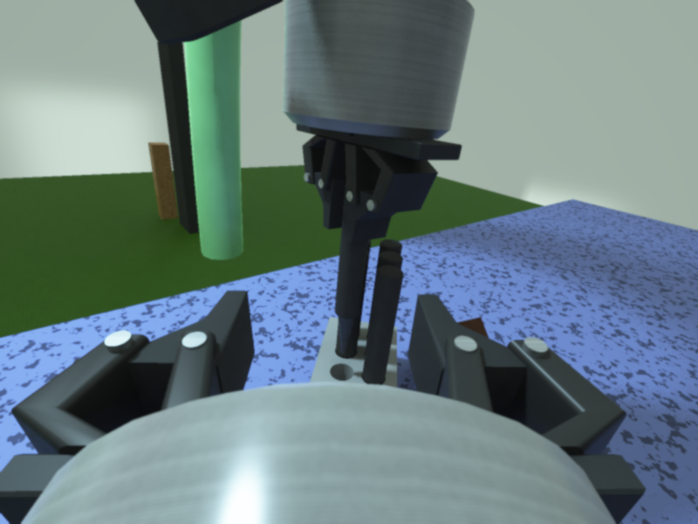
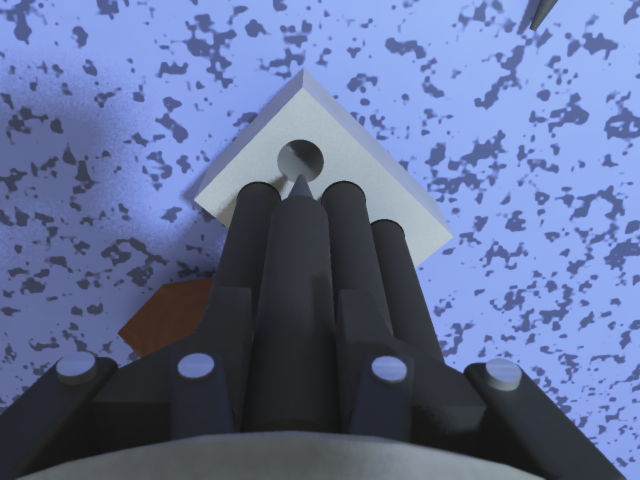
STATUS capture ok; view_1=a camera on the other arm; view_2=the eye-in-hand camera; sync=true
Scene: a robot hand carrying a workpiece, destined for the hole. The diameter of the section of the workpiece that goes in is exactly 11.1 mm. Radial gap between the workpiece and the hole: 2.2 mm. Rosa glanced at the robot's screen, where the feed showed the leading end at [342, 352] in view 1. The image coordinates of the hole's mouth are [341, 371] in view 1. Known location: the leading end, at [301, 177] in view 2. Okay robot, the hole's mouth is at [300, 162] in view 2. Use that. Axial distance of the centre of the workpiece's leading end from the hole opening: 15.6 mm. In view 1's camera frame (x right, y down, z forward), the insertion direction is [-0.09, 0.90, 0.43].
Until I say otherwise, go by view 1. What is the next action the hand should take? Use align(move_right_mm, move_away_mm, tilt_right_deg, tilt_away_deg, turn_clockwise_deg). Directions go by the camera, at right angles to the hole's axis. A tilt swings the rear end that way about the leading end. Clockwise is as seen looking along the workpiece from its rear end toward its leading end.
align(0.8, -0.1, 0, 0, 0)
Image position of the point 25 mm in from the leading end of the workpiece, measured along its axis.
[346, 319]
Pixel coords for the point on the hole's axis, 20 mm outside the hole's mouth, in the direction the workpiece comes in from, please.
[344, 347]
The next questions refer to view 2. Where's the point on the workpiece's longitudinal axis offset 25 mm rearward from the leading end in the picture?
[299, 212]
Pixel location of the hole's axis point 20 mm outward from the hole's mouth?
[299, 184]
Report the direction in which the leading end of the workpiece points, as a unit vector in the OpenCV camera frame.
[-0.01, -0.47, 0.88]
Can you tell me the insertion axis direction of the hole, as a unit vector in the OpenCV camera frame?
[-0.01, -0.47, 0.88]
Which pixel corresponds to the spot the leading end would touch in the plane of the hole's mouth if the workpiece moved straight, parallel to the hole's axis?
[302, 160]
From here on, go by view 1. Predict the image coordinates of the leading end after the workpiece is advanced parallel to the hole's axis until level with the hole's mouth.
[340, 371]
